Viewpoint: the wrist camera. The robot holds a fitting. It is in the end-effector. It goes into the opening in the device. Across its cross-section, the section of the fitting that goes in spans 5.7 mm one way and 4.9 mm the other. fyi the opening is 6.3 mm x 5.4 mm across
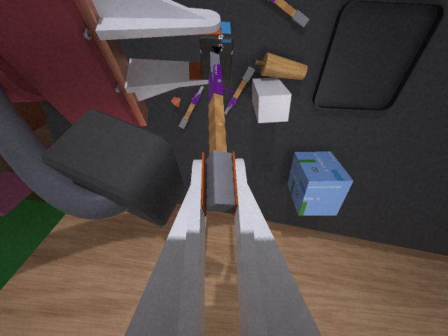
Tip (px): (213, 55)
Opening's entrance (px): (217, 49)
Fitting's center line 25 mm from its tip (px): (214, 85)
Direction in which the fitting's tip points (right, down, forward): [-0.06, -0.89, 0.45]
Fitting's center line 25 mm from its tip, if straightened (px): (214, 85)
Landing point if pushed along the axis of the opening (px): (213, 52)
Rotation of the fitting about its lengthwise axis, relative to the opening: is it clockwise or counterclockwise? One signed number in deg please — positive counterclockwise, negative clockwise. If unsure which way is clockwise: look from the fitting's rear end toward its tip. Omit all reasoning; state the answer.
-20.9
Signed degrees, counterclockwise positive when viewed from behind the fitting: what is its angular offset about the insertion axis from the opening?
-20.9
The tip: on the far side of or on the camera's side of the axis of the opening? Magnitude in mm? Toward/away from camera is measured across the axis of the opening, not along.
1.9 mm to the far side
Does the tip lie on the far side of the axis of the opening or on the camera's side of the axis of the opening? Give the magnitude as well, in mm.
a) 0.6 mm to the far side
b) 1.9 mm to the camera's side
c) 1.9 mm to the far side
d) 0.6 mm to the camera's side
c
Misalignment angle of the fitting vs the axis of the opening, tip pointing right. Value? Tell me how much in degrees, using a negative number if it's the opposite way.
-1.1
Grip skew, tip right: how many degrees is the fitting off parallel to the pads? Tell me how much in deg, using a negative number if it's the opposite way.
-1.1
